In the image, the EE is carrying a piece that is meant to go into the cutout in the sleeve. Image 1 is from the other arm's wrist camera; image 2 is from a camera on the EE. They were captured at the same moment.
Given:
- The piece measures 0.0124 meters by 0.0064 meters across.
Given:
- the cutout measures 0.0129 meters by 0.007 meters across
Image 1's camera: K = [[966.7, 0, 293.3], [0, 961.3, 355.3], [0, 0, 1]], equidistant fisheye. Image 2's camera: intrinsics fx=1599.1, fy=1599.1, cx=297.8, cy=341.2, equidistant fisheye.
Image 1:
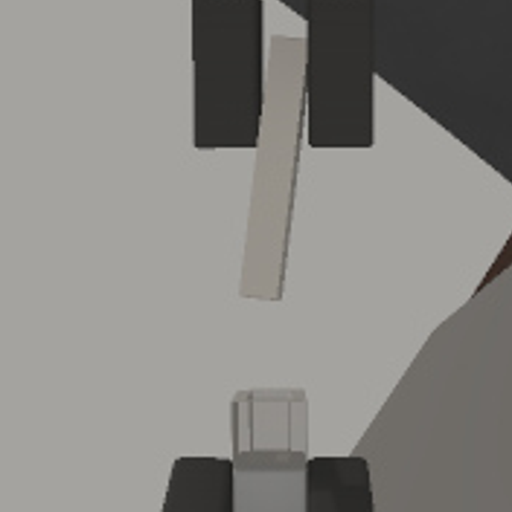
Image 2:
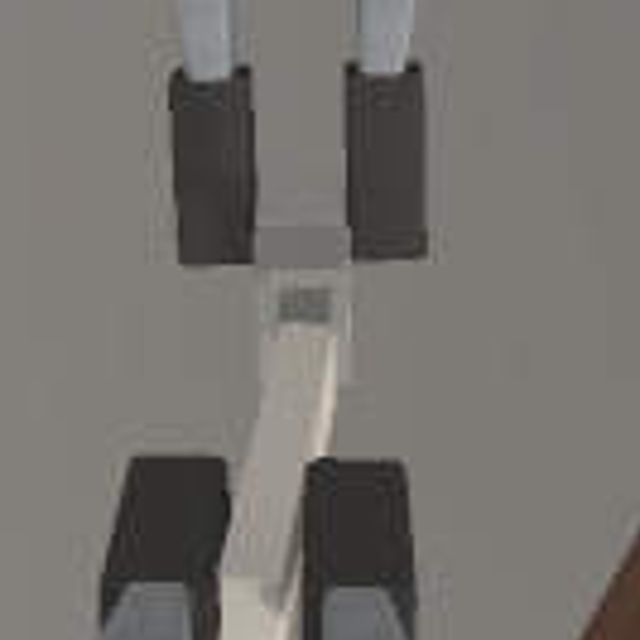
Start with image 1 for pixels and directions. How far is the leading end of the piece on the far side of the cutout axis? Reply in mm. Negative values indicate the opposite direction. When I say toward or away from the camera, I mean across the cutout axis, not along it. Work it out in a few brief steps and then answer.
Image 1: leading end at (261, 298), cutout at (270, 395)
Image 2: leading end at (308, 363), cutout at (302, 328)
Let g be the gap along the axis, d the offset away from image 1's camera, and s the offset to the right in image 1
s ≈ -1.5 mm
In image 1 it looks 16.7 mm out along the axis: 0.99 g + 0.11 d = 16.7
In image 2 it looks 4.3 mm out along the axis: 0.57 g + 0.82 d + 0.08 s = 4.3
Solving: g = 17.6 mm, d = -6.9 mm
Final answer: -6.9
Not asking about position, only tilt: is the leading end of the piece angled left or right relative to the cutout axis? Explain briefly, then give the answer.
Leading end at (261, 298)
30 mm back along its center line: (282, 127)
If it were straight, that would be at (260, 126)
The difference has a component of 21.8 px right
At about 5.8 px/mm, that's 21.8 / 5.8 = 3.8 mm
Its back end leans asin(3.8 / 30) = 7° that way, so its leading end points left
Final answer: left
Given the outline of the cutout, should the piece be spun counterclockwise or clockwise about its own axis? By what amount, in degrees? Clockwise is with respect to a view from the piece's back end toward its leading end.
counterclockwise, 3°
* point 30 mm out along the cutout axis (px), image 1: (269, 229)
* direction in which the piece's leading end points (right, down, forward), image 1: [-0.12, 0.99, 0.08]
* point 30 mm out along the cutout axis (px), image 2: (299, 472)
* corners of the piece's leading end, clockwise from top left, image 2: (283, 320), (335, 324), (333, 405), (282, 401)
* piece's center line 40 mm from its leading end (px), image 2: (256, 590)
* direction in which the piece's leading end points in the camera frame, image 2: [0.14, -0.57, 0.81]
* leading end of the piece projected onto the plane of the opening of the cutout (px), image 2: (309, 284)
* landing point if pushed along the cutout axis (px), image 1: (261, 399)
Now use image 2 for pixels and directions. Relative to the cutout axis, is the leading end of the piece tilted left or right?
right
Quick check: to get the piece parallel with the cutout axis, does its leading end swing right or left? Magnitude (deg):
left, 7°
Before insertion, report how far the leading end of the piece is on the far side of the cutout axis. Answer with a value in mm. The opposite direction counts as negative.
-7.1
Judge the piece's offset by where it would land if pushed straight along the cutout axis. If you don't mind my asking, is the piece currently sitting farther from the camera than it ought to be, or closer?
closer
